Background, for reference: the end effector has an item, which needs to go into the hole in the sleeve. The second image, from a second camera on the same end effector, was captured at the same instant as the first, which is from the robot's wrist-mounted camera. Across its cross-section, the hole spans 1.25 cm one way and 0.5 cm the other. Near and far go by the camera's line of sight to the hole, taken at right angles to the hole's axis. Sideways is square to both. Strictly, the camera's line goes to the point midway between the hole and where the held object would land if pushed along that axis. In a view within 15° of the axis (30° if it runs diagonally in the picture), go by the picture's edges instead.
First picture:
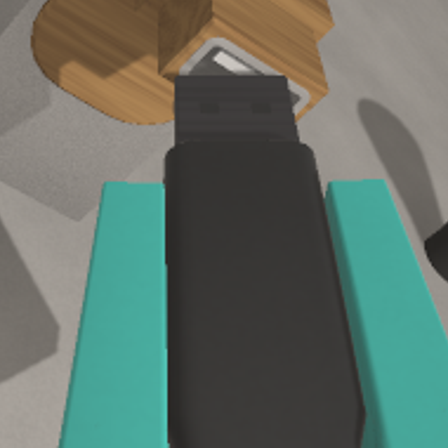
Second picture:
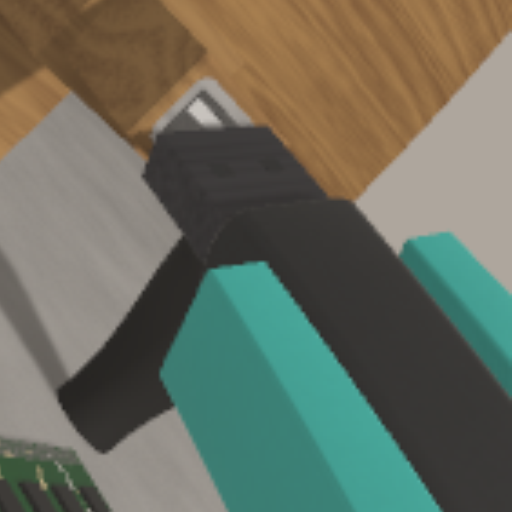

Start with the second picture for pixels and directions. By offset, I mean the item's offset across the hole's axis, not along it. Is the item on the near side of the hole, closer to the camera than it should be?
Yes

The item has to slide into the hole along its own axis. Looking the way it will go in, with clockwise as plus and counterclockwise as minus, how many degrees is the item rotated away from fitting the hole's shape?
-36°

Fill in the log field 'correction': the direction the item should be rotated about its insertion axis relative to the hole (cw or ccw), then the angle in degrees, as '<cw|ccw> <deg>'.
cw 36

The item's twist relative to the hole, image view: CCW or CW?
CCW
